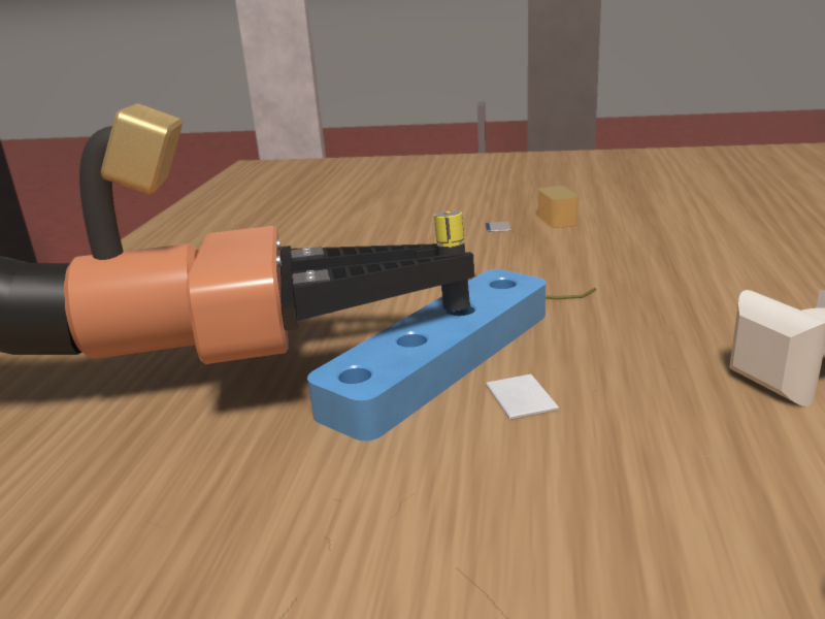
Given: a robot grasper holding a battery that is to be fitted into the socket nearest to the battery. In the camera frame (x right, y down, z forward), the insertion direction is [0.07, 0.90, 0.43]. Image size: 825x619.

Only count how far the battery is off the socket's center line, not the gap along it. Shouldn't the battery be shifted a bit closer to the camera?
No
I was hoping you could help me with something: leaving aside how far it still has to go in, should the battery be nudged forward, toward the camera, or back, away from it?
back
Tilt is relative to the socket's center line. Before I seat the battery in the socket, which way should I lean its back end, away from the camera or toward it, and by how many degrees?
Toward the camera, by 6 degrees.
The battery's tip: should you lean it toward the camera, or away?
away
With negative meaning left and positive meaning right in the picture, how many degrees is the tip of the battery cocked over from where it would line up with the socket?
3°
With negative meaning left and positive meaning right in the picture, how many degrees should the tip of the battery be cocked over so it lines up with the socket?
-3°
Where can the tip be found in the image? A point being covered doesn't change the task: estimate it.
(456,306)
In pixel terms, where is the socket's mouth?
(460,309)
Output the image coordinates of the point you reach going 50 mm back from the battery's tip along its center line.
(447,213)
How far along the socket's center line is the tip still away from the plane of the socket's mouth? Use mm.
3.5 mm
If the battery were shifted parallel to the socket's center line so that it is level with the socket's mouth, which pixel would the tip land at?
(457,312)
